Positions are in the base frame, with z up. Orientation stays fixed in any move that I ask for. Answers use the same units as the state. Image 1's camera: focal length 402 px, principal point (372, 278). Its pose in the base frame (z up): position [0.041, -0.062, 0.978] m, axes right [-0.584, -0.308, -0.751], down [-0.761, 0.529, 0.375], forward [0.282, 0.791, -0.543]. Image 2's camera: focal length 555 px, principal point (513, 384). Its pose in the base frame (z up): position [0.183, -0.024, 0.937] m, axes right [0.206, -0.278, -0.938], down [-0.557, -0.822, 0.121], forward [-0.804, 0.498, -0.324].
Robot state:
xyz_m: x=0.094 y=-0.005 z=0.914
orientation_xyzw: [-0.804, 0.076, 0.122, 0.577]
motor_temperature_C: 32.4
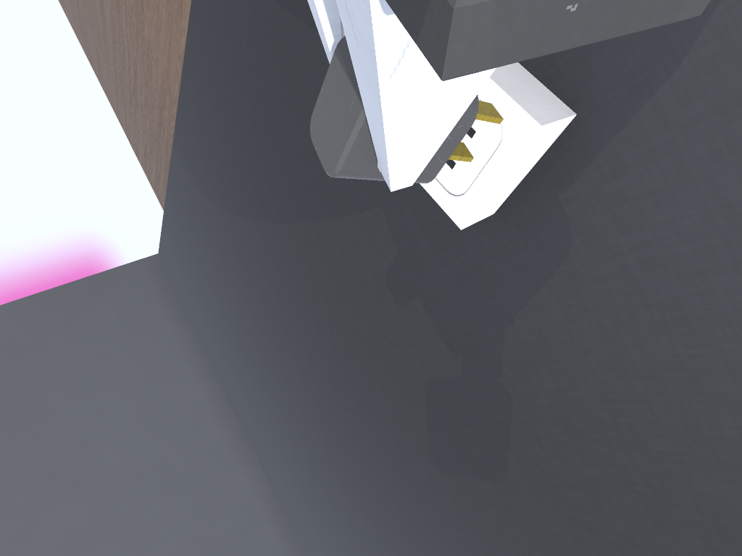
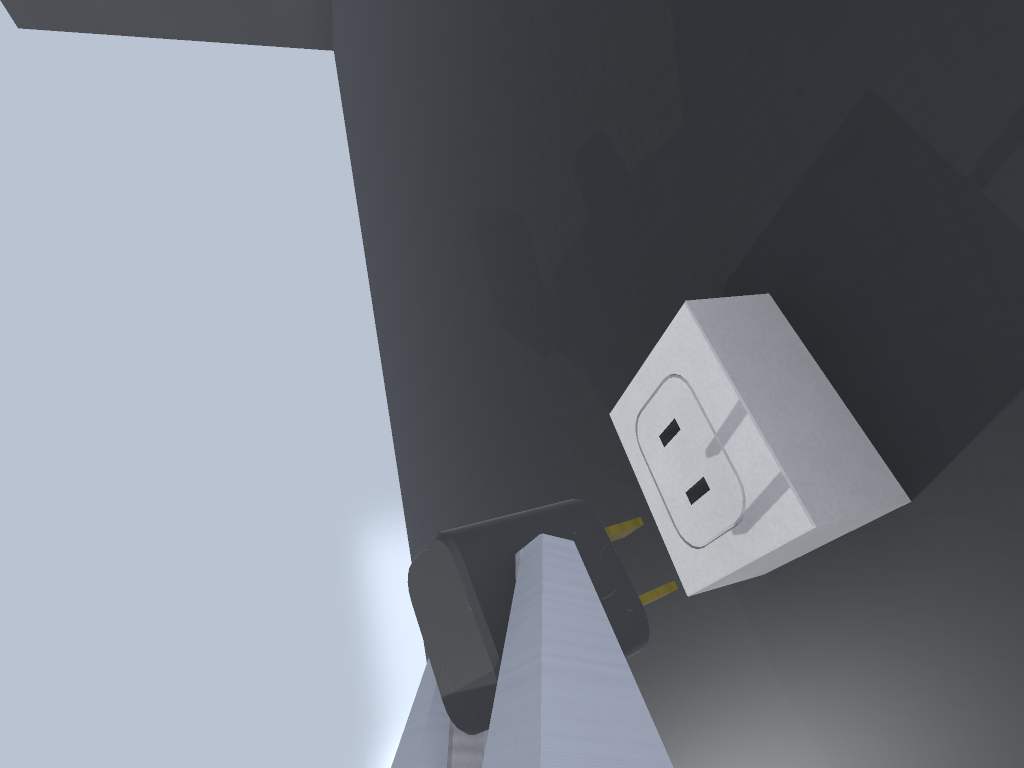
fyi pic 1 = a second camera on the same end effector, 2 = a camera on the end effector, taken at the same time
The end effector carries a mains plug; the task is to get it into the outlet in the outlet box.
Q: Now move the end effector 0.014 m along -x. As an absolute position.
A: x=0.080 y=-0.005 z=0.914
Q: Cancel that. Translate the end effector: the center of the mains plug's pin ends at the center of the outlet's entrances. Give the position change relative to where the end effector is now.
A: x=0.010 y=0.014 z=-0.009
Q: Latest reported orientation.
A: [-0.804, 0.076, 0.122, 0.577]
